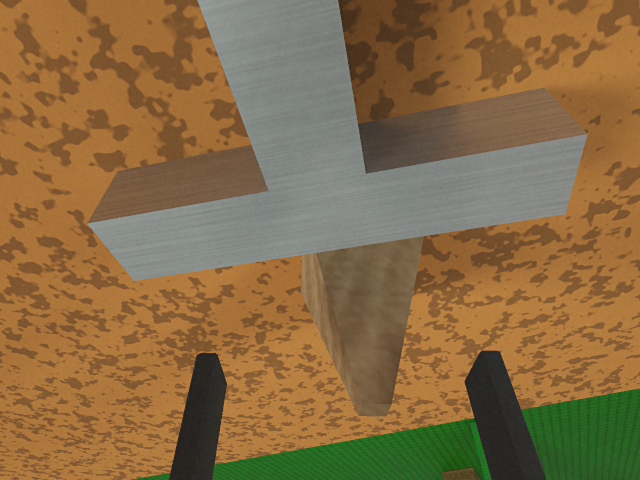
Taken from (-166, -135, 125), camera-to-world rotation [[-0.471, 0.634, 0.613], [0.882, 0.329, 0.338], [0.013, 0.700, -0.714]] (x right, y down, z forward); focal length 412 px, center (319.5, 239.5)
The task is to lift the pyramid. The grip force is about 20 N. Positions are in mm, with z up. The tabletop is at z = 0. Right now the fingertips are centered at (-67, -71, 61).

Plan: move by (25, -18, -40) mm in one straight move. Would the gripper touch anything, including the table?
Yes
